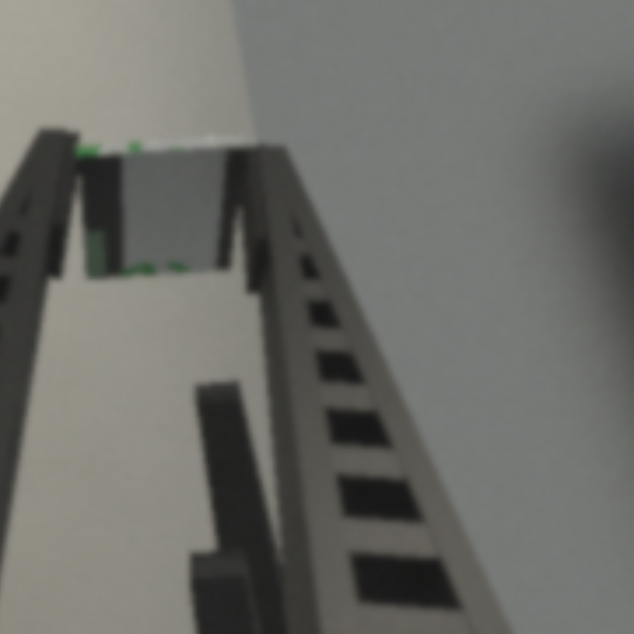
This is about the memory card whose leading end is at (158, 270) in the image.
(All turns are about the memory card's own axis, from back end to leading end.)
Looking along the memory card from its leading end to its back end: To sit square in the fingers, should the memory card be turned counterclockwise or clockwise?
counterclockwise
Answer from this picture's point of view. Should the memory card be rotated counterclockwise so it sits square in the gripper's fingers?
no
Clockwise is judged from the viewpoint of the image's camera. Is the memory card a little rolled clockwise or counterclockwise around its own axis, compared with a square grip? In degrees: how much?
counterclockwise, 8 degrees
